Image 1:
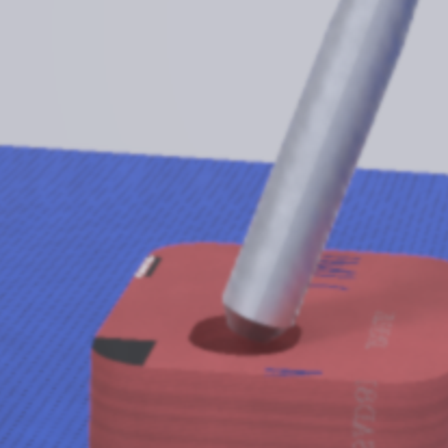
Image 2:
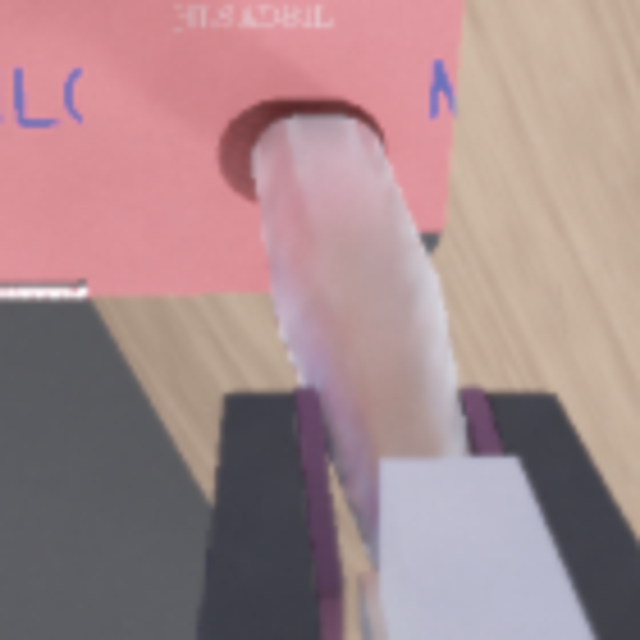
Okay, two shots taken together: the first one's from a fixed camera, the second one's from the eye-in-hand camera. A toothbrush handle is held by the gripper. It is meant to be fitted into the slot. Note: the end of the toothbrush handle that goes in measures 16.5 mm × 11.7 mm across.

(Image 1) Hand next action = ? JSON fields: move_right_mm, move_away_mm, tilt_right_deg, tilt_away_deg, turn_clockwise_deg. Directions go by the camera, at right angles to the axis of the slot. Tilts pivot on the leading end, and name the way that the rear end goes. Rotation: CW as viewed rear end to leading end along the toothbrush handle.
{"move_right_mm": -0.8, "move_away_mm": 1.7, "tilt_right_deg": -19, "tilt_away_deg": 0, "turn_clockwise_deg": 0}

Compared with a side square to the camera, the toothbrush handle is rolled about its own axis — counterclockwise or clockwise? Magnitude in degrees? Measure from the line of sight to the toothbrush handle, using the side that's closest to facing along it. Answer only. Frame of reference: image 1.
Clockwise, 1 degree
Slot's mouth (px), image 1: (245, 334)
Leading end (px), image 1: (250, 329)
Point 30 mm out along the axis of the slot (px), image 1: (252, 146)
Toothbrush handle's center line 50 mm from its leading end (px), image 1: (367, 32)
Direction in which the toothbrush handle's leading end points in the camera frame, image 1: [-0.36, 0.92, 0.15]
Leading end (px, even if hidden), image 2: (315, 152)
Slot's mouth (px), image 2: (301, 153)
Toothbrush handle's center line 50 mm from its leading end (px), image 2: (358, 305)
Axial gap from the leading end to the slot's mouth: 1.3 mm
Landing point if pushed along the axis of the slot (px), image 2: (314, 146)
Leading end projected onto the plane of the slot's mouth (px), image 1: (250, 337)

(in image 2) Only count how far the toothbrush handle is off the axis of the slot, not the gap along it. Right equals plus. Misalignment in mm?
1.8 mm

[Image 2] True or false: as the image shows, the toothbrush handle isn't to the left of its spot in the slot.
True
